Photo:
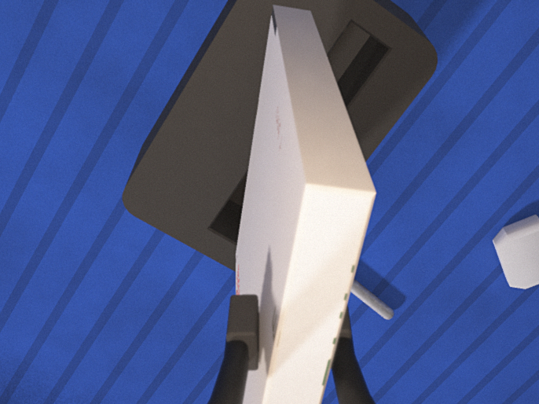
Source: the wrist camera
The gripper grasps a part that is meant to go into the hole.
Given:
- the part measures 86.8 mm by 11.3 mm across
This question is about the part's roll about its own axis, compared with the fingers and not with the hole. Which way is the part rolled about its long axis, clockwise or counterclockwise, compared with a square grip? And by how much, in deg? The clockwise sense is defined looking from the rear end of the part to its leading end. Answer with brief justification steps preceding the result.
Across its leading end, its midline runs from (254, 141) to (284, 145)
Square in the fingers, that would run from (254, 144) to (284, 142)
So it's rolled about 11° clockwise
Answer: clockwise, 11 degrees
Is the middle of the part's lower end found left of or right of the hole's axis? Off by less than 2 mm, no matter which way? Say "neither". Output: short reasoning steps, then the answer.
Leading end at (269, 143), hole at (293, 145)
Gap along the axis ≈ 19.5 mm
Pushed straight in, it lands at (269, 122)
Its miss has a component of 23.0 px left
Scale that way ≈ 2.81 px/mm
Offset = 23.0 / 2.81 = 8.2 mm
Answer: left
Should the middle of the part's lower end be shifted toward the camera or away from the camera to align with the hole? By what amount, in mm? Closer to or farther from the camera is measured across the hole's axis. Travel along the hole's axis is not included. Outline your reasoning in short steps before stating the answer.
Leading end at (269, 143), hole at (293, 145)
Gap along the axis ≈ 19.5 mm
Pushed straight in, it lands at (269, 122)
Its miss has a component of 22.9 px toward the camera
Scale that way ≈ 2.69 px/mm
Offset = 22.9 / 2.69 = 8.5 mm
Answer: away, 8.5 mm
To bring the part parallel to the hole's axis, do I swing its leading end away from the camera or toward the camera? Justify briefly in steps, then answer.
Leading end at (269, 143)
50 mm back along its center line: (276, 216)
If it were straight, that would be at (269, 211)
The difference has a component of 4.9 px away from the camera
At about 3.31 px/mm, that's 4.9 / 3.31 = 1.5 mm
Its rear end leans asin(1.5 / 50) = 2° that way, so its leading end points toward the camera
Answer: away
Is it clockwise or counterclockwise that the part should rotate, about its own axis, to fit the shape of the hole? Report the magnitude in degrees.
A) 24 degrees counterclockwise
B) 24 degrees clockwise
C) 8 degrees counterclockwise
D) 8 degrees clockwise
B
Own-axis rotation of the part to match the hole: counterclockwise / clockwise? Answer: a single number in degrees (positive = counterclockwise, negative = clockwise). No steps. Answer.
-24
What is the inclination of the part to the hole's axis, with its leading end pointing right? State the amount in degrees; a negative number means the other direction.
-2
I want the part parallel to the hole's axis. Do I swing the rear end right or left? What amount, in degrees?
left, 2 degrees
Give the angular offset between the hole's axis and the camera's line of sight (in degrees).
21 degrees
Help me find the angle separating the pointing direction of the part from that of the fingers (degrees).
3 degrees
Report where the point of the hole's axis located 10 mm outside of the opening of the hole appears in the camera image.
(294, 155)
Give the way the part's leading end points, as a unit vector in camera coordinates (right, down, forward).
[-0.06, -0.56, 0.83]
